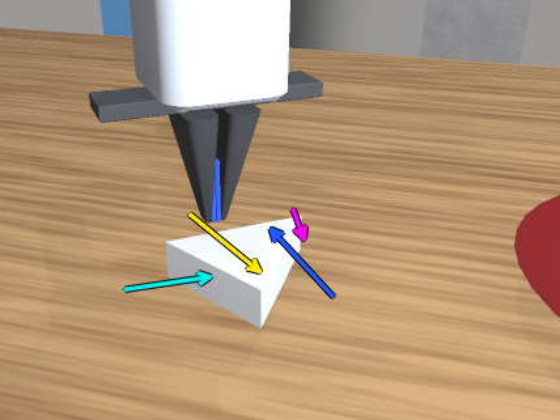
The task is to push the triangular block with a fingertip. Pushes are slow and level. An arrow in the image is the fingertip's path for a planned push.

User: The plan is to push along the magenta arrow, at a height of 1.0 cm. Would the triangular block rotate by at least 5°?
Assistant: Yes
